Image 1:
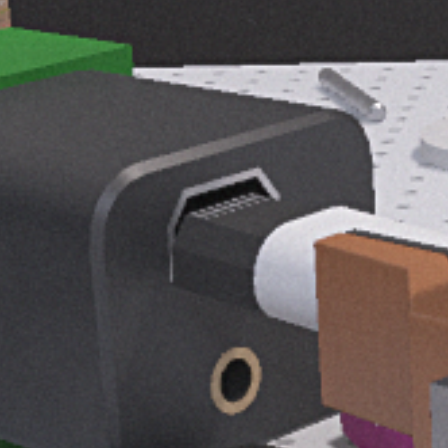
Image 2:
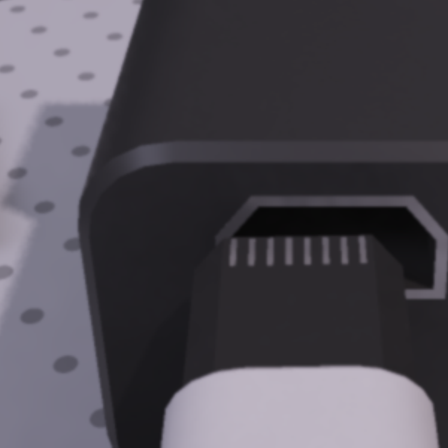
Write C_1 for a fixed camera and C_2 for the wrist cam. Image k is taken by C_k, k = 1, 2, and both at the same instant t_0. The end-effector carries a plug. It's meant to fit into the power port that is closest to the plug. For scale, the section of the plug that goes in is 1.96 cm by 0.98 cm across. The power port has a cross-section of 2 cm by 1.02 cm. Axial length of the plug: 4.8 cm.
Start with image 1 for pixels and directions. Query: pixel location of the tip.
(219, 236)
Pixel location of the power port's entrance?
(224, 220)
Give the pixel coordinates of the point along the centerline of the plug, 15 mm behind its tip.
(294, 258)
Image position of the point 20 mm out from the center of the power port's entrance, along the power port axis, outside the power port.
(322, 241)
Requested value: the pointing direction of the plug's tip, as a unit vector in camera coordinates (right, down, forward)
[-0.71, -0.28, 0.64]
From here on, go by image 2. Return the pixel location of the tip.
(298, 273)
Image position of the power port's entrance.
(332, 248)
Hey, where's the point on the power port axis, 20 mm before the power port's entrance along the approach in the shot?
(332, 405)
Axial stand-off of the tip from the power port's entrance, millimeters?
2.2 mm
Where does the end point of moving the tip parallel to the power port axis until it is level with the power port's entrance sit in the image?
(299, 259)
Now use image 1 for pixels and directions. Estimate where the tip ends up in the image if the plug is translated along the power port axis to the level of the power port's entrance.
(209, 234)
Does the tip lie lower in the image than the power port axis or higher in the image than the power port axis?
Lower
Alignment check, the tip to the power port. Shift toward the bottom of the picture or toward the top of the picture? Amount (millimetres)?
Up, 2.4 mm
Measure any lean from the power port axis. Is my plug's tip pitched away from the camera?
No.
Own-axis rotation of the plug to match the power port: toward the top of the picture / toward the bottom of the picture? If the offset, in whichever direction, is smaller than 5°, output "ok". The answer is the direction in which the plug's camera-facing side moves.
ok
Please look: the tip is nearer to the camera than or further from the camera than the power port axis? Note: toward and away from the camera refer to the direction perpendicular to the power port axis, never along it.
Nearer
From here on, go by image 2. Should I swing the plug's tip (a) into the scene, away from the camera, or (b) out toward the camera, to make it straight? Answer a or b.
a
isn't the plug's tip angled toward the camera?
yes
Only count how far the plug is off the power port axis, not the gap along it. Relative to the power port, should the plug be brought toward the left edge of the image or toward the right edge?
It should be brought toward the right edge.
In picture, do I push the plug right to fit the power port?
Yes
